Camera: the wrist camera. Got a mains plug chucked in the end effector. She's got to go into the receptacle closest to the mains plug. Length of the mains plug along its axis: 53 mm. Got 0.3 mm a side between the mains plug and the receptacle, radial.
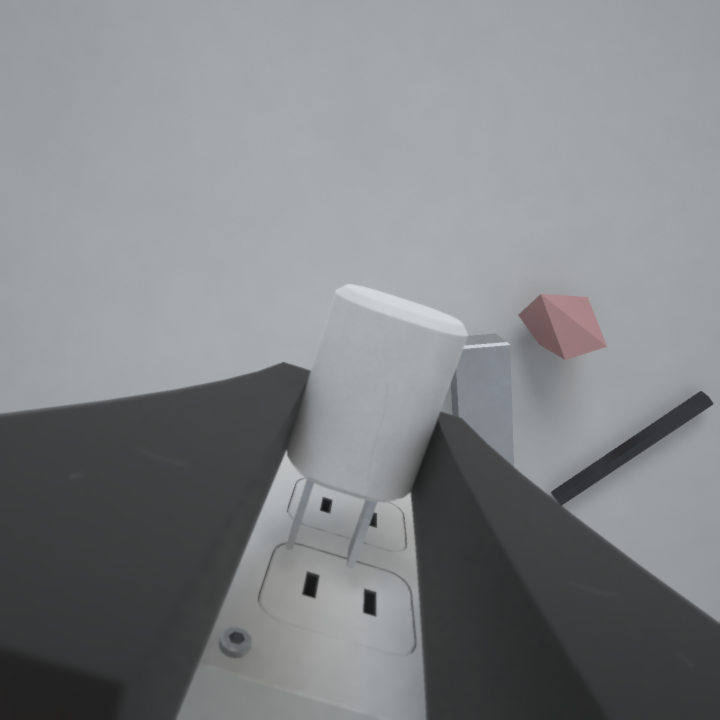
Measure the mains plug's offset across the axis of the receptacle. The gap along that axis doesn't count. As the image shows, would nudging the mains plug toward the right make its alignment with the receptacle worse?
No
